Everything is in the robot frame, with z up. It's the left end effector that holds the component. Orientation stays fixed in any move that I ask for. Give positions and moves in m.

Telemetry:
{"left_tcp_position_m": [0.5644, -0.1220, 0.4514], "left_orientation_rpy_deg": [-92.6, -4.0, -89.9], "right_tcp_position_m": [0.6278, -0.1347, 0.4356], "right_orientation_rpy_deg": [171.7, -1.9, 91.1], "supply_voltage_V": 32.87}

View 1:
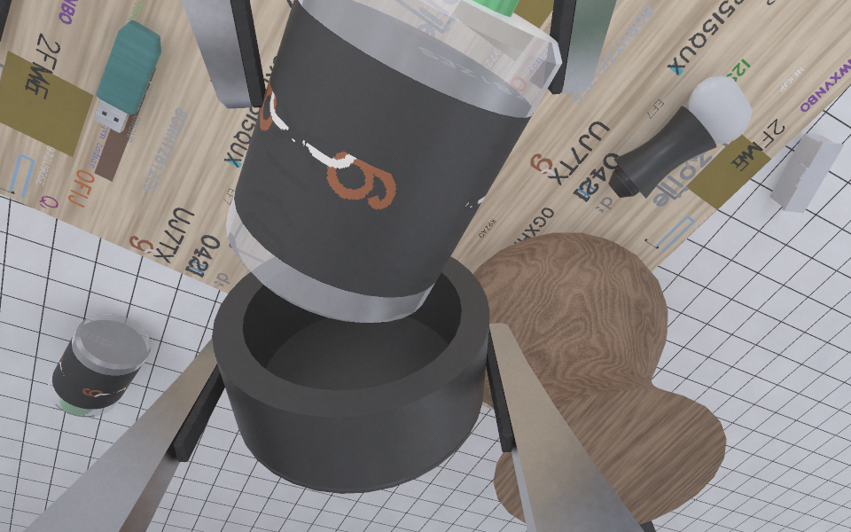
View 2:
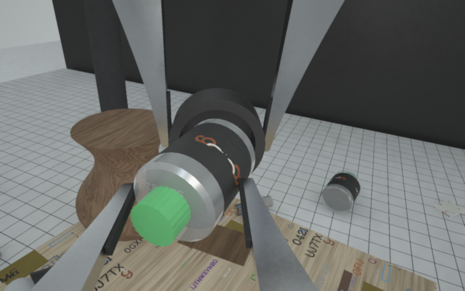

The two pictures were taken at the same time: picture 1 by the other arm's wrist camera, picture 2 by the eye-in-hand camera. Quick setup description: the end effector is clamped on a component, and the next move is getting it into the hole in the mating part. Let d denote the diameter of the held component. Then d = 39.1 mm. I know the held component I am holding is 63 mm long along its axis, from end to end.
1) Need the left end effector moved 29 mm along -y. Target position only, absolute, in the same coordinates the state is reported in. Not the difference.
[0.5644, -0.1510, 0.4514]
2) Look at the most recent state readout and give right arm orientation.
[171.7, -1.9, 91.1]
